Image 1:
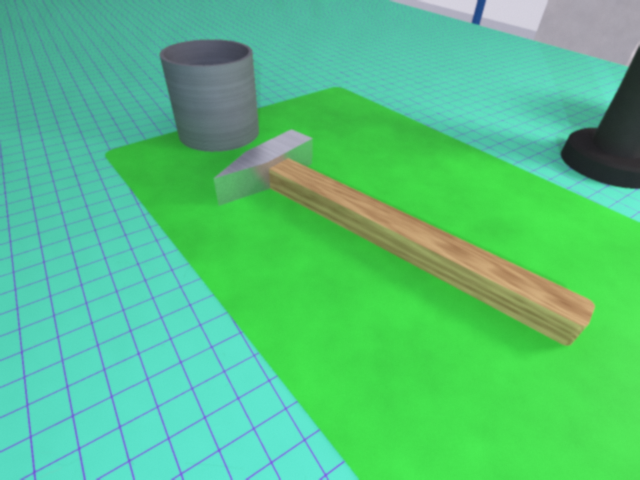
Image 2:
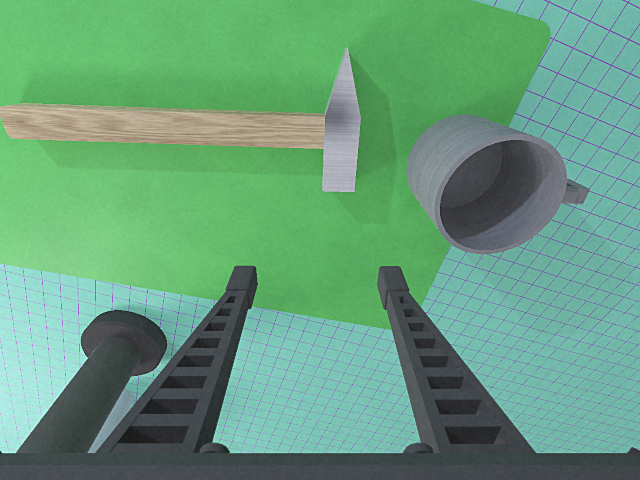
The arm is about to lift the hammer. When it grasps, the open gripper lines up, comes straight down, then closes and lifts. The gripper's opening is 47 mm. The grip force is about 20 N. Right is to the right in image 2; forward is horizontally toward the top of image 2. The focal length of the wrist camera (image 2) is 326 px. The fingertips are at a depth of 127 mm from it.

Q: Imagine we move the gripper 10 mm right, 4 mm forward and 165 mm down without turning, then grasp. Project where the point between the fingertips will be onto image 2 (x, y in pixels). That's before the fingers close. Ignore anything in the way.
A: (329, 155)

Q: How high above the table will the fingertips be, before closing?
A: 18 mm

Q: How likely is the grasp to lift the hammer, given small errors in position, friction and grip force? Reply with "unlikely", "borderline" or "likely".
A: borderline

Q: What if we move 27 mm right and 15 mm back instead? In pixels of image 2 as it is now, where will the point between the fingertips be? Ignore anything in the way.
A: (384, 305)

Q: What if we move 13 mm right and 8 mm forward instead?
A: (350, 258)

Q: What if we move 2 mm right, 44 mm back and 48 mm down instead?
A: (321, 290)
